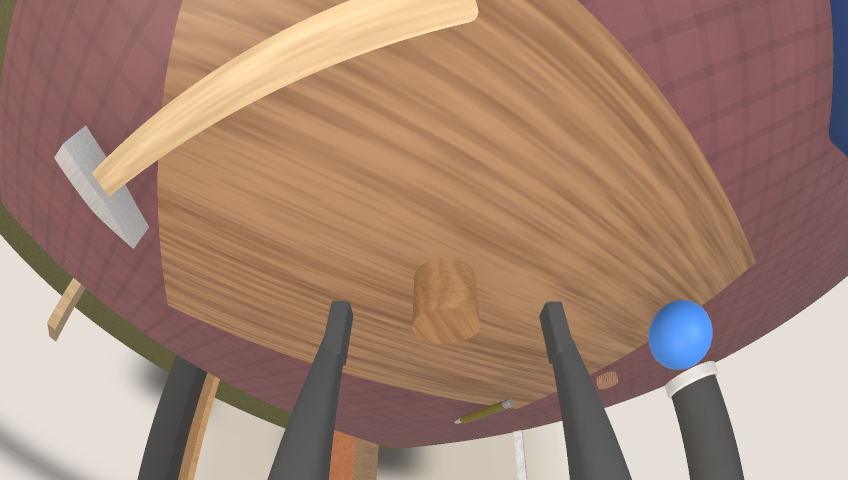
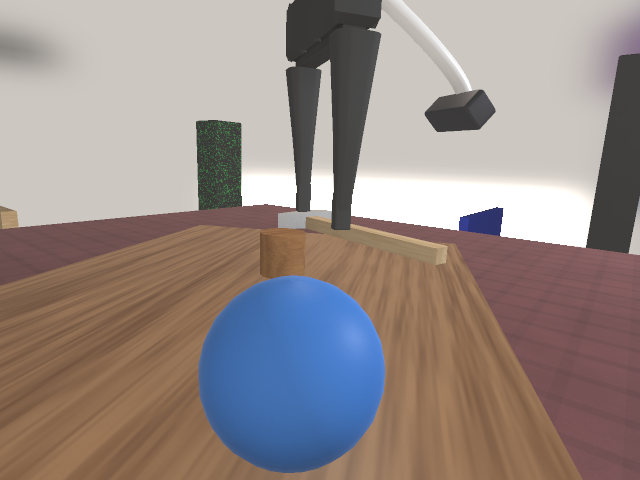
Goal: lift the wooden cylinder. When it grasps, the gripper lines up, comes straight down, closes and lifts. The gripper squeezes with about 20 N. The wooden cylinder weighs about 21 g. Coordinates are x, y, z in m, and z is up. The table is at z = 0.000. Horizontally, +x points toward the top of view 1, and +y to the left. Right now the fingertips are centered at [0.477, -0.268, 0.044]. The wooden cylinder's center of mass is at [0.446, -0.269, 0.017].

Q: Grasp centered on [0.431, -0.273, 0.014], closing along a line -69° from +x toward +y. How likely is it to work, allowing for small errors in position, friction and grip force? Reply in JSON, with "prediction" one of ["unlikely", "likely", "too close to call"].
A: {"prediction": "too close to call"}
